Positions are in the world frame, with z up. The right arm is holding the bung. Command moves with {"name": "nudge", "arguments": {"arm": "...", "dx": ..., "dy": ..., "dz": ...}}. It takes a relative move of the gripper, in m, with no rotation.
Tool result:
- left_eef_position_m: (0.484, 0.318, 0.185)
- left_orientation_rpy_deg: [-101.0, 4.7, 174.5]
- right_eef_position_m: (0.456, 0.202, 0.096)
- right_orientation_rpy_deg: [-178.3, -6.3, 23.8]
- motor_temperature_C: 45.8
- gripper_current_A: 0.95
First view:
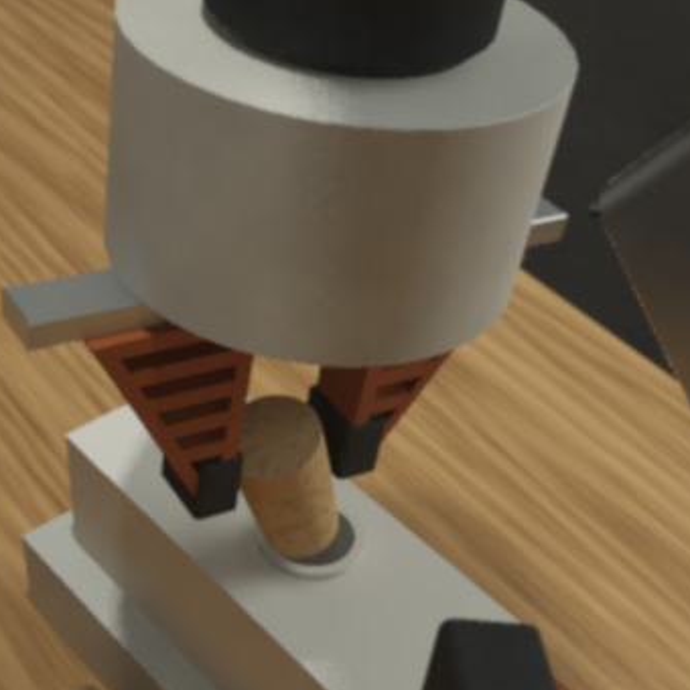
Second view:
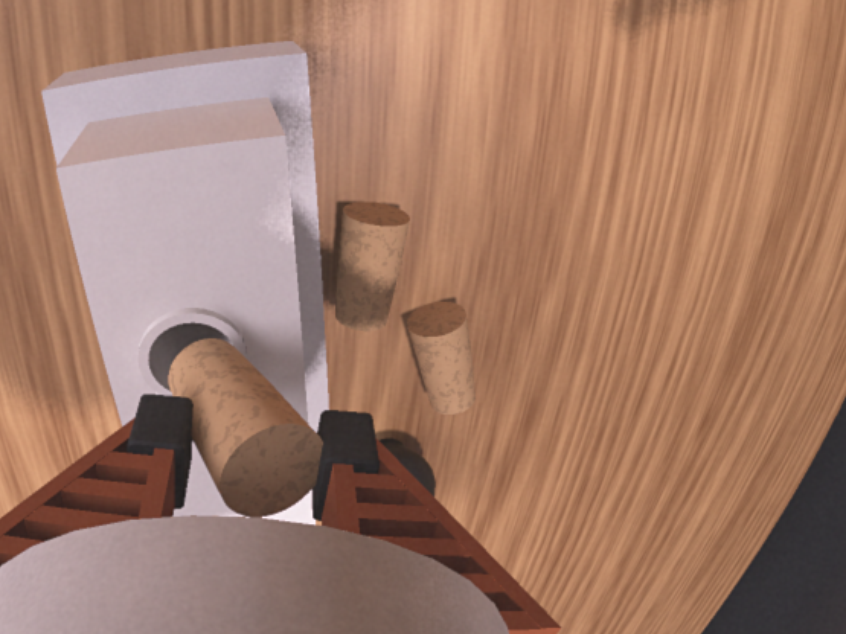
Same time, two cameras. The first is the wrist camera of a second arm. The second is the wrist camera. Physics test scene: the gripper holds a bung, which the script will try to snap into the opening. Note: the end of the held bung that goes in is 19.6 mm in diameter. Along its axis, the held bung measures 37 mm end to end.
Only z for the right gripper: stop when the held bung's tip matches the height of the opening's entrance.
{"name": "nudge", "arguments": {"arm": "right", "dx": 0.000, "dy": 0.000, "dz": -0.004}}
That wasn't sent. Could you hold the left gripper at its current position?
{"name": "nudge", "arguments": {"arm": "left", "dx": 0.000, "dy": 0.000, "dz": 0.000}}
